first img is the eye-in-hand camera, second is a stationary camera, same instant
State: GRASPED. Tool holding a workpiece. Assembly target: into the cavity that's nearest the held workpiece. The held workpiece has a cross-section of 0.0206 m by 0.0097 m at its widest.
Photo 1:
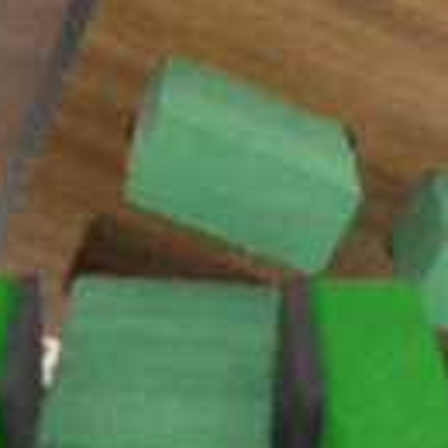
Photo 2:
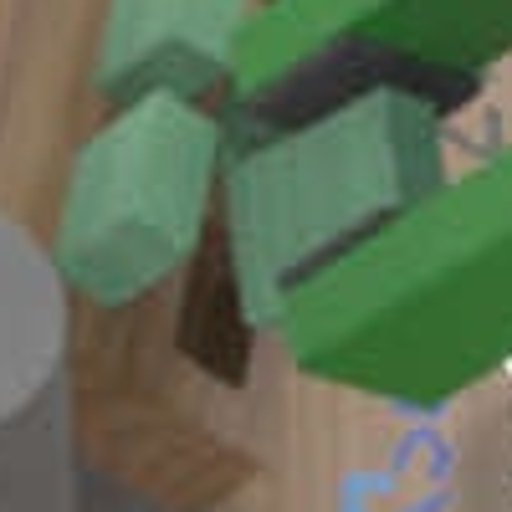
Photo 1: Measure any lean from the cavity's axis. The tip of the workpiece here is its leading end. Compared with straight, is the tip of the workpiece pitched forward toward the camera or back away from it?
The tip is pitched forward toward the camera.
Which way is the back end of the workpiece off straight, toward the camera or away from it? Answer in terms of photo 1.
Away from the camera, by 6°.
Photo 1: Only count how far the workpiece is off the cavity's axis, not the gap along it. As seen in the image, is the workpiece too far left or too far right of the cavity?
Too far right
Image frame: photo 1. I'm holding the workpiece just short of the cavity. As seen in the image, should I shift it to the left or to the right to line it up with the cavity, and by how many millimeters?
To the left, 0.9 mm
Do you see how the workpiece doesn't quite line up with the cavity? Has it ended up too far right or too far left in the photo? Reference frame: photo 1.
It's ended up too far right.
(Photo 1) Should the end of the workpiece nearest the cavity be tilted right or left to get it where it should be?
left
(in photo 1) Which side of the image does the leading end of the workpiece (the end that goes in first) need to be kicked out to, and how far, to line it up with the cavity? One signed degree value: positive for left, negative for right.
2°
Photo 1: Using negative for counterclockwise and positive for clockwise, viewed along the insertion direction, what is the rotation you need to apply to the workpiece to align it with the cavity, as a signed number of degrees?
+22°
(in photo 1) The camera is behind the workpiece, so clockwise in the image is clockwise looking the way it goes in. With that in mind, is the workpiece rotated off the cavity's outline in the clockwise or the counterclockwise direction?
It's rotated off in the counterclockwise direction.
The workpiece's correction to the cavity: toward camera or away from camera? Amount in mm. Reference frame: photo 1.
Away from camera, 1.9 mm.
